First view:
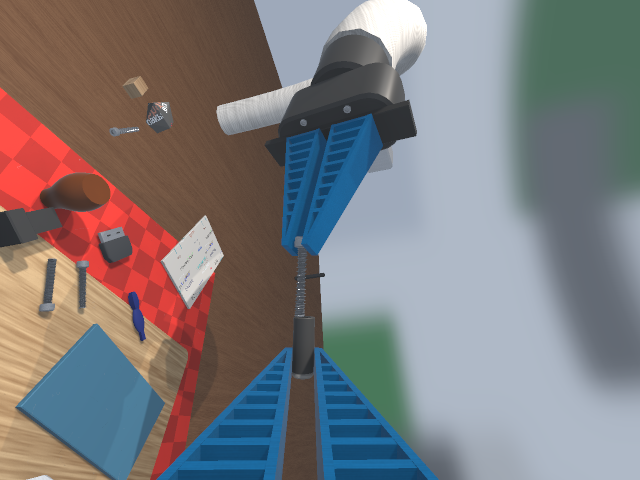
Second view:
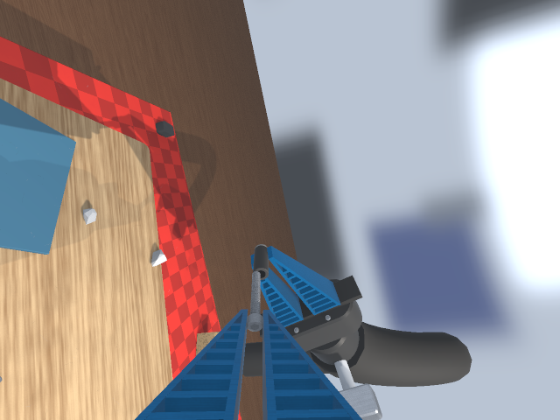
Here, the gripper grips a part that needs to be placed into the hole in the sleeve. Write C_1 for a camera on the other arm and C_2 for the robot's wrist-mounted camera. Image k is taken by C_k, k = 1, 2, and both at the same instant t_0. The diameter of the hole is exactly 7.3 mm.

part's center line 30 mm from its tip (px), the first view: (302,261)
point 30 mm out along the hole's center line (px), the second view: (259,307)
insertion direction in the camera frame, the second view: [-0.05, -0.46, 0.89]
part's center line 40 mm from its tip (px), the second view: (255,321)
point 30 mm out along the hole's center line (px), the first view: (305,261)
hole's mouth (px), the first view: (304,316)
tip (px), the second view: (256,274)
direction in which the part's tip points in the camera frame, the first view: [-0.04, 0.99, -0.14]
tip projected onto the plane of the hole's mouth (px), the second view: (256,274)

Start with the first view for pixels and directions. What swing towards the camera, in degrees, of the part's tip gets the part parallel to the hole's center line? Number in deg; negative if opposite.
1

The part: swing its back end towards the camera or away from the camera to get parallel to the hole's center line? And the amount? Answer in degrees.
away, 1°

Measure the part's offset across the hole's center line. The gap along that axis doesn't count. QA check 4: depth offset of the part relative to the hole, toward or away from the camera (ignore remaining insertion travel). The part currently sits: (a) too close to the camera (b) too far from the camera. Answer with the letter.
b
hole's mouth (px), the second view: (260,274)

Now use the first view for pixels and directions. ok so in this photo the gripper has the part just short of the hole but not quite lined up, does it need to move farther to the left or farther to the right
farther to the right

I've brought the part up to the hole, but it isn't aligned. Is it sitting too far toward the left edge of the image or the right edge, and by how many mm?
The left edge, 3 mm
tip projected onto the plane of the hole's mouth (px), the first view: (299,316)
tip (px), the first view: (299,316)

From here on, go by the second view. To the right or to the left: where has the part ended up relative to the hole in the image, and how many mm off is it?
To the left, 3 mm

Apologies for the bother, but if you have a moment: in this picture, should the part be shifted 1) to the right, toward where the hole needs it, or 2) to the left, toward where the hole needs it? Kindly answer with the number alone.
1
